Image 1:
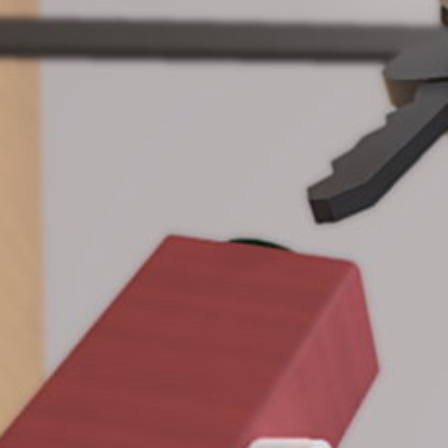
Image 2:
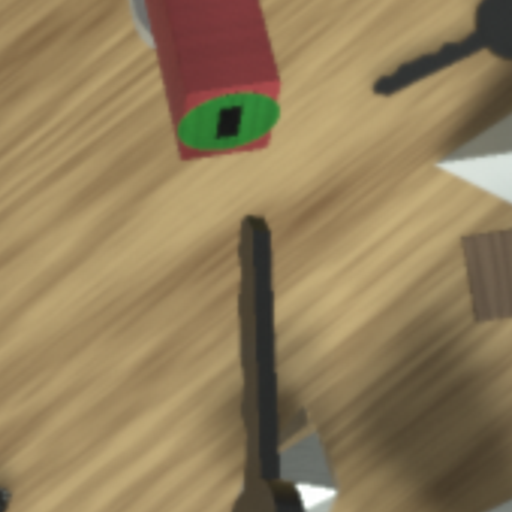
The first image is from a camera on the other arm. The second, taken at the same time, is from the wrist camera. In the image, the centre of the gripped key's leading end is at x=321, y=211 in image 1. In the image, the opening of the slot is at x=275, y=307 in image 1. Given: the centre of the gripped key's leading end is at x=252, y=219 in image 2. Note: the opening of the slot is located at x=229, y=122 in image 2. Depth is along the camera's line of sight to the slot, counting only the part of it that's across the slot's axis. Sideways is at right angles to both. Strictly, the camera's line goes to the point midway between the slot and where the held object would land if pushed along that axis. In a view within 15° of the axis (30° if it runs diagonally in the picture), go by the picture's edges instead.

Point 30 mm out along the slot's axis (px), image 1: x=411, y=106
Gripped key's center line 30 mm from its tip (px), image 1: x=443, y=95
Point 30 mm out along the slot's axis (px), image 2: x=287, y=361
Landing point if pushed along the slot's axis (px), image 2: x=230, y=127
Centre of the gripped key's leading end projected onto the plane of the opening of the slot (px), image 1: x=258, y=302

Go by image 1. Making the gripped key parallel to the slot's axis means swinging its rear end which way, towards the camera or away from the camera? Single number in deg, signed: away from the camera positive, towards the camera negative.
-8.9

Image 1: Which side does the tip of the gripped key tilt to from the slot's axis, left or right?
Left

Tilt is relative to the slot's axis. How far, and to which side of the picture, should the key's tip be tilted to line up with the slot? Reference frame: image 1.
5.9° to the right

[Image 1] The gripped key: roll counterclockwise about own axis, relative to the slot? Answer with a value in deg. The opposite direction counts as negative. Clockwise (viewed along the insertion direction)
-12.5

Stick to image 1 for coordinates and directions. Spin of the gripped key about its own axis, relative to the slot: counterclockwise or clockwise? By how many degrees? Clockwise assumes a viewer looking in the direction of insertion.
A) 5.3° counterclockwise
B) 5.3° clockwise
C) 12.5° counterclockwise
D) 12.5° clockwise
D
